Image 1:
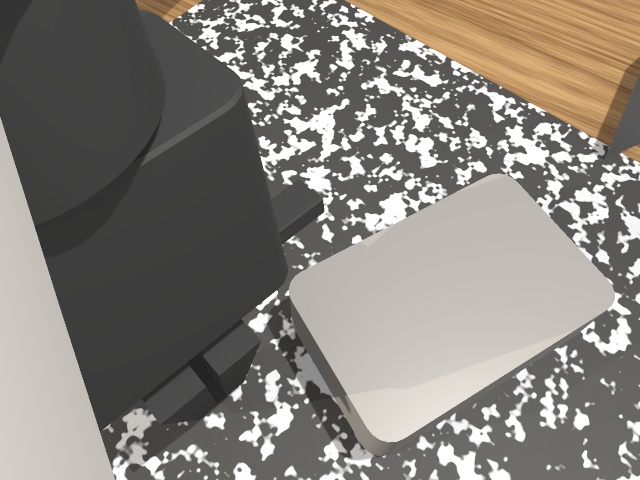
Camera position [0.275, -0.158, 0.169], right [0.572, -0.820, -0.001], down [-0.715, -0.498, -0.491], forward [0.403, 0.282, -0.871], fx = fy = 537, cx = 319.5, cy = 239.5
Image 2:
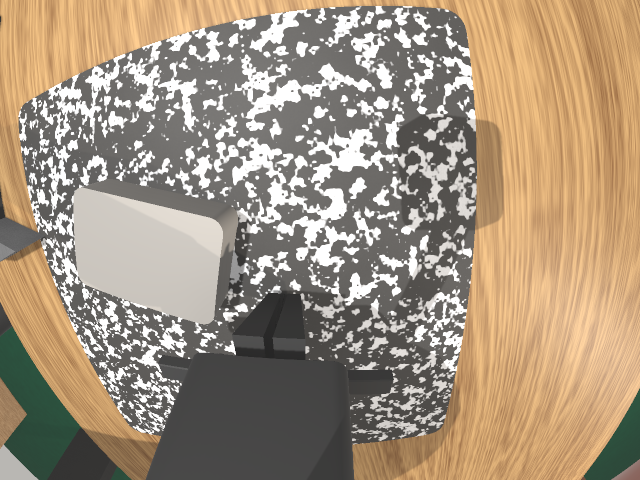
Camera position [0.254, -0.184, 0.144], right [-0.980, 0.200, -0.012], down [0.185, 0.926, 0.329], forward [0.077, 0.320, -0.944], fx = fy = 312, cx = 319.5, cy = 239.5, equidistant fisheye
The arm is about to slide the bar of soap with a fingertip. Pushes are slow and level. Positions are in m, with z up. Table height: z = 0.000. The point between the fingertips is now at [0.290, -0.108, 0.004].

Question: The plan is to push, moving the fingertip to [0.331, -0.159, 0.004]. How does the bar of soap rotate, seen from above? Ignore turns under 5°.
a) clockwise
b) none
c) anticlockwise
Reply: c
